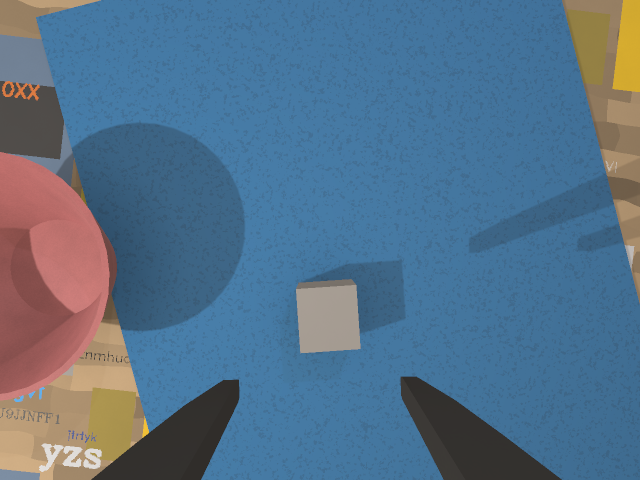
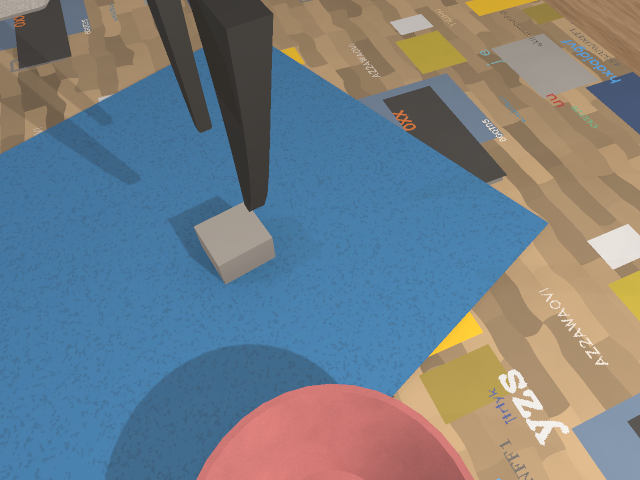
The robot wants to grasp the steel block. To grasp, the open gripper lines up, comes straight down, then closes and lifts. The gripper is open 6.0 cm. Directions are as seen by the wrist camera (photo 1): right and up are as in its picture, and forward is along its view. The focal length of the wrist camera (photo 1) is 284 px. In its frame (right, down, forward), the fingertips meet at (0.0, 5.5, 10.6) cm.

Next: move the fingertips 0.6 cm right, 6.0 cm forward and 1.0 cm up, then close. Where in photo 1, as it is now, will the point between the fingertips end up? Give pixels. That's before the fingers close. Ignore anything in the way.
(330, 316)

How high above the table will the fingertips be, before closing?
3.0 cm

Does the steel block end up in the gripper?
No

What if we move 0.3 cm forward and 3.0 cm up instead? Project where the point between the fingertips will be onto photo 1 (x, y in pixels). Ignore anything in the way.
(320, 305)

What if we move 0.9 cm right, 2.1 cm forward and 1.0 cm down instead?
(340, 384)
